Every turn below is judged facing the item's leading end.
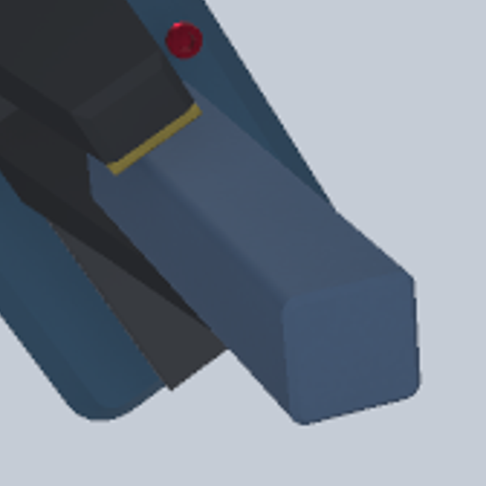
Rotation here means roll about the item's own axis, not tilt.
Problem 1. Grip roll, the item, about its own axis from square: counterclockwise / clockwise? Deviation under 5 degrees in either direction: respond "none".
Clockwise
